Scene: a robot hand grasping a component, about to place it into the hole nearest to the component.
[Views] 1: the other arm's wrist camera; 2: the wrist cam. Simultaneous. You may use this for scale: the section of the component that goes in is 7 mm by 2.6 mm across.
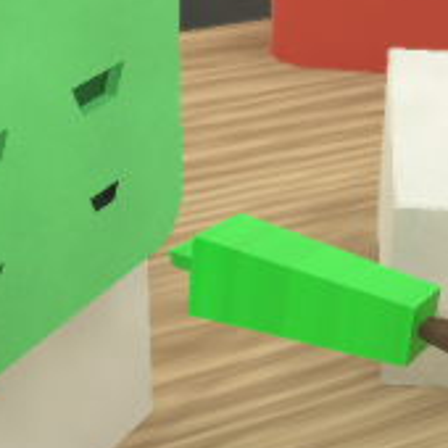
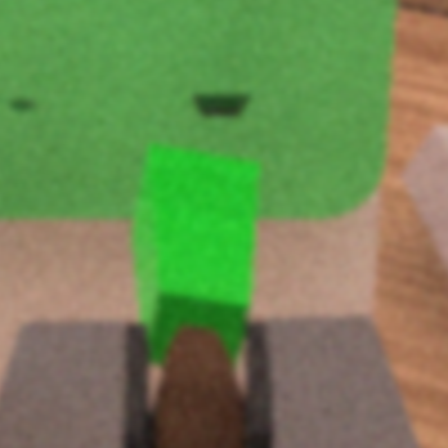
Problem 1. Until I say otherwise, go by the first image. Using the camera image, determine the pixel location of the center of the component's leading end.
(180, 252)

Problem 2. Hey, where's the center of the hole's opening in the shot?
(104, 197)

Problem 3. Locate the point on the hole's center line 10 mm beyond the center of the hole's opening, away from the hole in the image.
(162, 214)

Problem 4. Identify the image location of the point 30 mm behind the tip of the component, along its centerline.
(370, 310)

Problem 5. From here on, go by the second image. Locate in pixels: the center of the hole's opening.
(220, 105)

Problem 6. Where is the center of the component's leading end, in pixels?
(194, 178)

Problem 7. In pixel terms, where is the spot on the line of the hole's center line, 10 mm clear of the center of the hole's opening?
(222, 137)

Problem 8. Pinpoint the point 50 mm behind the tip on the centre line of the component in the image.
(198, 398)

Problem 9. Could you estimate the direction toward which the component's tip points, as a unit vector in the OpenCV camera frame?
[0.00, -0.52, 0.85]

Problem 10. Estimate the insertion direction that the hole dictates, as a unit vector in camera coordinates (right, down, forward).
[0.00, -0.52, 0.85]

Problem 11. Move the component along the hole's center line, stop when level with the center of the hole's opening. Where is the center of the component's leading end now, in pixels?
(193, 128)

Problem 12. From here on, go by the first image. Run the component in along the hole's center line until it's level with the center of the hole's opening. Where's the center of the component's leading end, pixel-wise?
(92, 225)

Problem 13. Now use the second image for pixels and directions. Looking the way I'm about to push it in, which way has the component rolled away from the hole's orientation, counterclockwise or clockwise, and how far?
Clockwise, 10°.

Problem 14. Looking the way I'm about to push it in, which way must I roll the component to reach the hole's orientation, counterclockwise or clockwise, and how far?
Counterclockwise, 10°.

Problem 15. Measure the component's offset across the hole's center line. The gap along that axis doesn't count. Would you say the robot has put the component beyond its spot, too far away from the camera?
Yes

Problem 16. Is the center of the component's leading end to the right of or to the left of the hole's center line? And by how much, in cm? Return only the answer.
left, 0.35 cm

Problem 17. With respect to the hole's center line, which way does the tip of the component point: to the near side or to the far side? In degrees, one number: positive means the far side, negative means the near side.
0

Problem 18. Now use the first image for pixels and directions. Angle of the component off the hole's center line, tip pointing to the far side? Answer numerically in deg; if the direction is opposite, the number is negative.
0

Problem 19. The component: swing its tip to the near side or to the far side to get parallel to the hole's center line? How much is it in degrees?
0°
